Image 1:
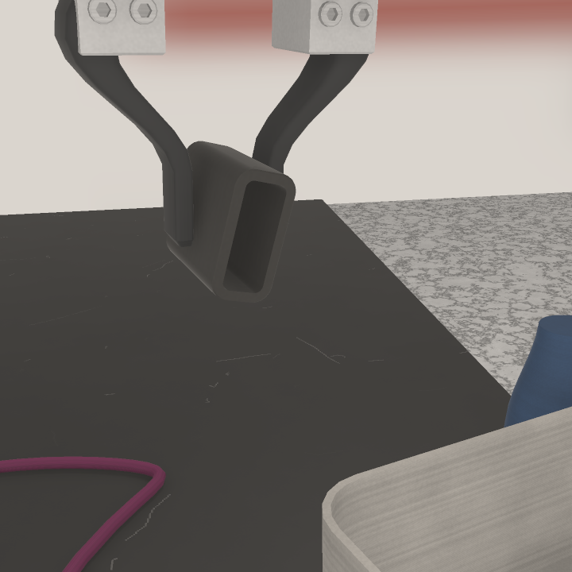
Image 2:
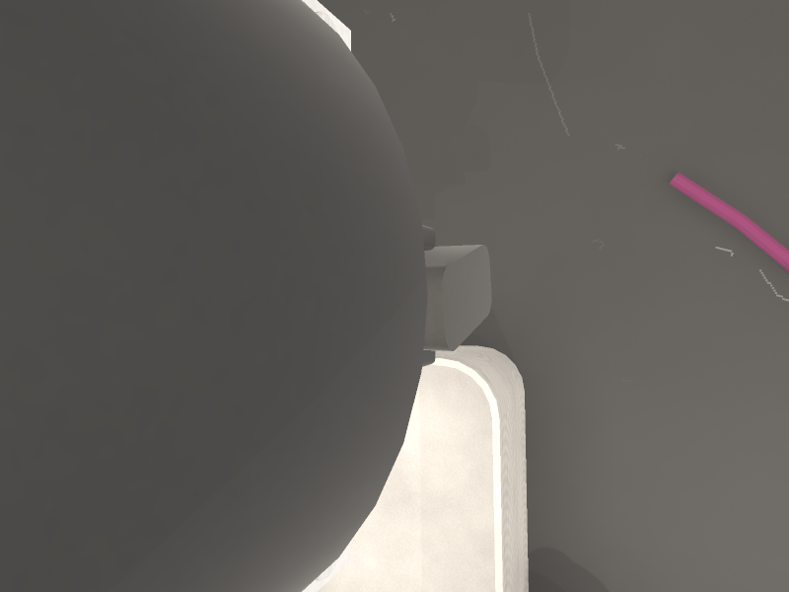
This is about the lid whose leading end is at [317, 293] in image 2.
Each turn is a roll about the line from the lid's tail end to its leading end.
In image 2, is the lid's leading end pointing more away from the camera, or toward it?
Away

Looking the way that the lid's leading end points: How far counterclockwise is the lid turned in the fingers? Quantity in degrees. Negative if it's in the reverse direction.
14

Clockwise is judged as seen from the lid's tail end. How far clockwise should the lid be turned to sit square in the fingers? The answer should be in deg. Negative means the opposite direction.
14

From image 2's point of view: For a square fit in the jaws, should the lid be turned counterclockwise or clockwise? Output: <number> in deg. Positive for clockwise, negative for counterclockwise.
14
